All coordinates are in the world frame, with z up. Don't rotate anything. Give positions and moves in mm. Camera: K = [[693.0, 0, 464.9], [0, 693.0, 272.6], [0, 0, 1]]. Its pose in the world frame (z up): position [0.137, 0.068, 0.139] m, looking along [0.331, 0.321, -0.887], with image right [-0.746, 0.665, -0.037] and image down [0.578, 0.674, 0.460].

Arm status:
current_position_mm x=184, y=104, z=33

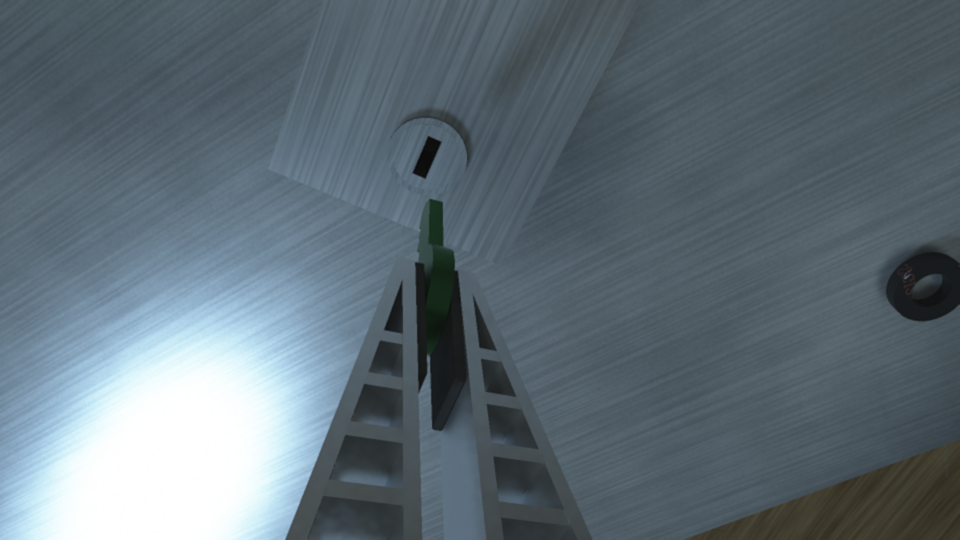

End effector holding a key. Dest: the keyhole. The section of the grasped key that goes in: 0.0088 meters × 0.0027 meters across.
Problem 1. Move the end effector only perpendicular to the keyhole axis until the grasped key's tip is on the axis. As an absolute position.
x=182, y=98, z=33
